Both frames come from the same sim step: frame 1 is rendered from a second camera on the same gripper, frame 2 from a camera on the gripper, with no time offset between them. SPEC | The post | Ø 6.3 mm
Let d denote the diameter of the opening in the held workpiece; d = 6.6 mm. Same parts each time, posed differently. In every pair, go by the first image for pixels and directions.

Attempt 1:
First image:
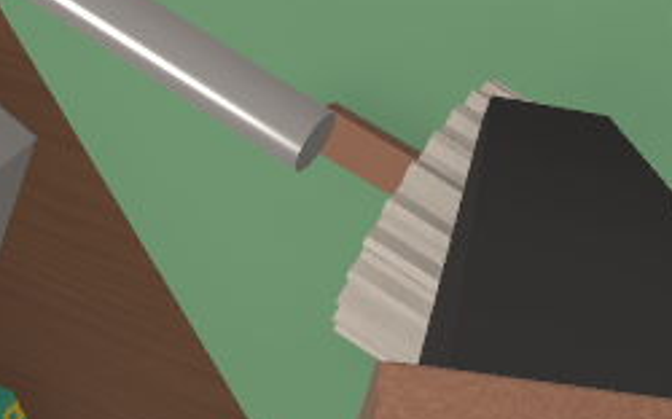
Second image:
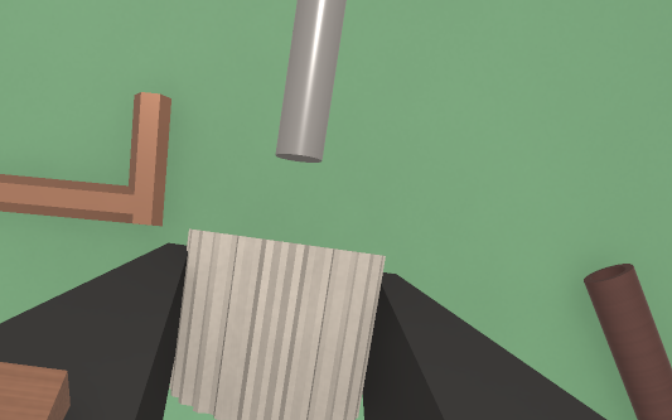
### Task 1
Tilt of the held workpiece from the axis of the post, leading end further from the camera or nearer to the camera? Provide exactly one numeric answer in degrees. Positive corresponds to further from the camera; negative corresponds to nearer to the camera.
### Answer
0.0

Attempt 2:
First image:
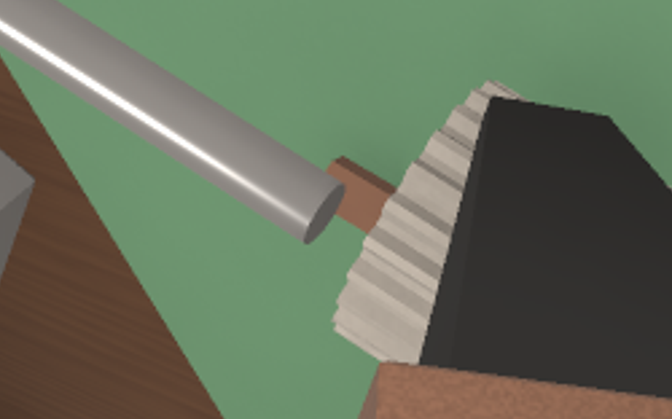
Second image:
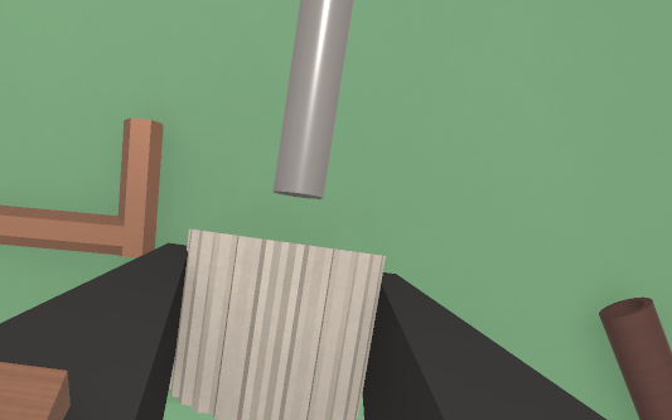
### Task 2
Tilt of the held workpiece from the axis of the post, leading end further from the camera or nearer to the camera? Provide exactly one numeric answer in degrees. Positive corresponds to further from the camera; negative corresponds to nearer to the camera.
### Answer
0.0

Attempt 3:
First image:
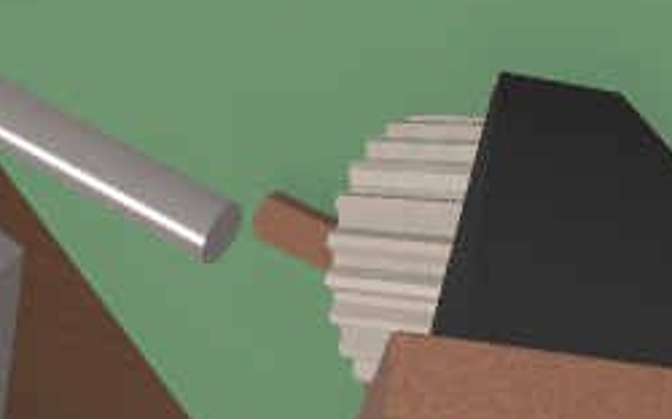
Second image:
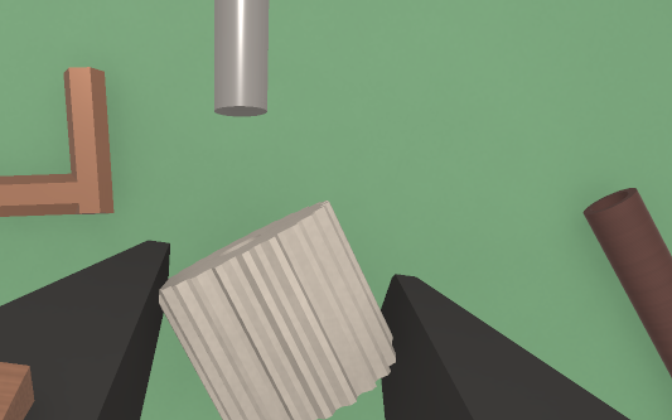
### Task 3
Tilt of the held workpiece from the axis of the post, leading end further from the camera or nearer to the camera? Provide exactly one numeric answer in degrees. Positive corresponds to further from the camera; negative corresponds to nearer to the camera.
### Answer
21.7
